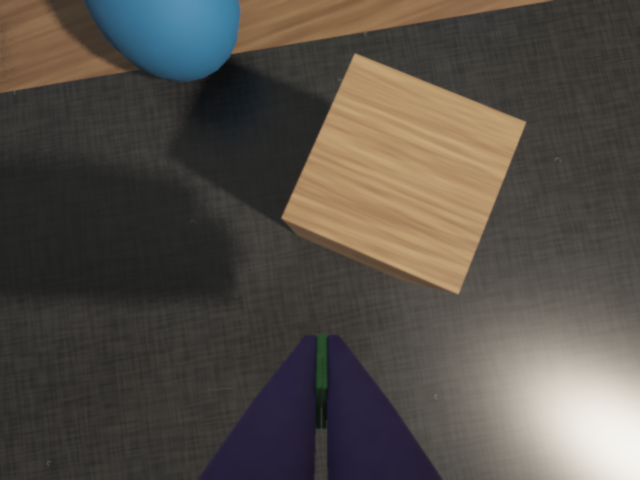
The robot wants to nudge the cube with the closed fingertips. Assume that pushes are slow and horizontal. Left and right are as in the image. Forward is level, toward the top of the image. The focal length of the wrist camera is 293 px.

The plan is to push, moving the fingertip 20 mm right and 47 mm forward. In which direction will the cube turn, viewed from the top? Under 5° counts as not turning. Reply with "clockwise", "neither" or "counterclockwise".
neither

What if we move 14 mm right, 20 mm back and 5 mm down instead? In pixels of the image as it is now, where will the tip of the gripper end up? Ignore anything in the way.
(358, 402)

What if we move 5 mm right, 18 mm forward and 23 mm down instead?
(332, 296)
